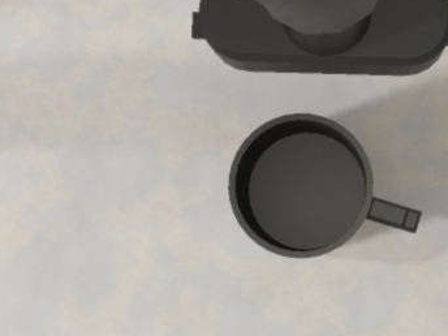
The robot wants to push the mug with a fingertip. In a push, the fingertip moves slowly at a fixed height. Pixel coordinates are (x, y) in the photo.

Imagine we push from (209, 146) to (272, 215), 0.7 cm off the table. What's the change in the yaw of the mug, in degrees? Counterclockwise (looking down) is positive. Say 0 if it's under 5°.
34
